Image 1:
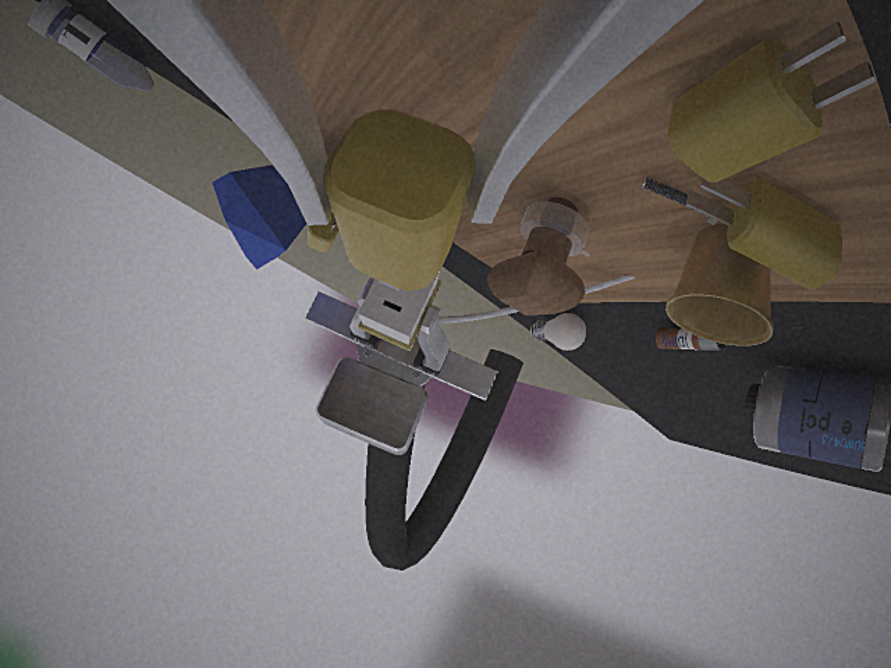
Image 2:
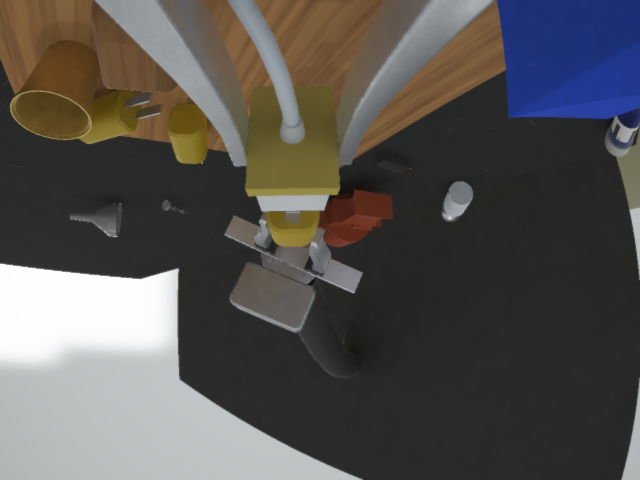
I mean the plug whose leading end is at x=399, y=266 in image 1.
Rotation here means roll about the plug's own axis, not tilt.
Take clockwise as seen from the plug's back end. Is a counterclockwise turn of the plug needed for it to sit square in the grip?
Yes
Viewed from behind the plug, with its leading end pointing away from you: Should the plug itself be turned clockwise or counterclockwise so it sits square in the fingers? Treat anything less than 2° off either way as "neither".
Counterclockwise
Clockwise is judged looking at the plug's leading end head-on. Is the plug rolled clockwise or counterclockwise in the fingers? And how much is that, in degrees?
26° counterclockwise
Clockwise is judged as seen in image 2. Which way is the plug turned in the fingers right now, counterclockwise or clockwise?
Counterclockwise
